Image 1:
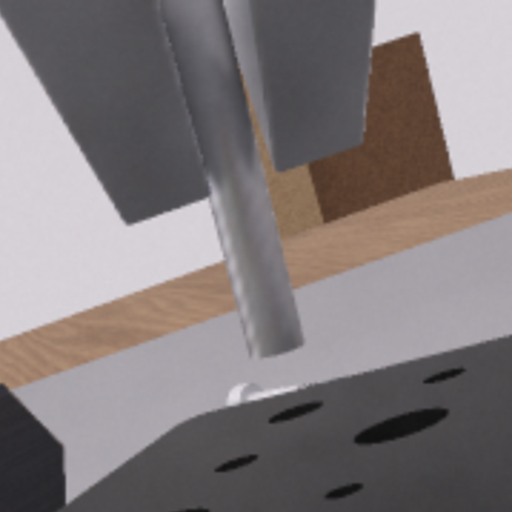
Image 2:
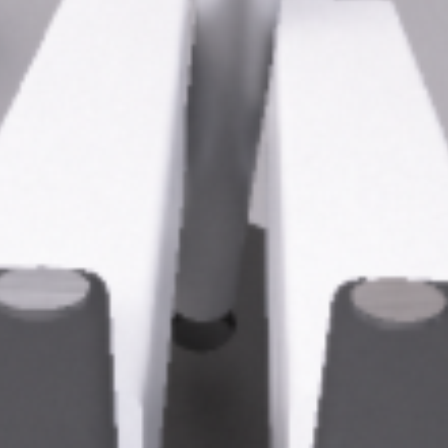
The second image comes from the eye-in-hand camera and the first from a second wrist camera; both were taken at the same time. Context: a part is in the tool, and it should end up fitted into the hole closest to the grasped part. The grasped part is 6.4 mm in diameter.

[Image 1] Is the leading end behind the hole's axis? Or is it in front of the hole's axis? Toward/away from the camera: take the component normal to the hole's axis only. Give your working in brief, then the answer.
Image 1: leading end at [277, 350], hole at [295, 412]
Image 2: leading end at [201, 293], hole at [200, 323]
Let g be the gap along the axis, d the offset away from image 1's camera, and s the offset to the right in image 1
s ≈ 0.2 mm
In image 1 it looks 7.0 mm out along the axis: 0.98 g + 0.18 d = 7.0
In image 2 it looks 2.8 mm out along the axis: 0.6 g + 0.8 d - 0.04 s = 2.8
Solving: g = 7.5 mm, d = -2.1 mm
Answer: in front
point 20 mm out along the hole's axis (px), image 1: [239, 236]
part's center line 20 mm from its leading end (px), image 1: [229, 159]
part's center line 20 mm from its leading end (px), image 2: [219, 154]
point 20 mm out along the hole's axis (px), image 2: [203, 188]
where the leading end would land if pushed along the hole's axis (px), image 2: [200, 341]
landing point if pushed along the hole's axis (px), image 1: [298, 414]

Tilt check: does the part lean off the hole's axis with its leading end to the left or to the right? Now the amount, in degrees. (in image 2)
4 degrees left

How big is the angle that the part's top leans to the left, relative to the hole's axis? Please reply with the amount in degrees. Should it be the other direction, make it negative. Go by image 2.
-4
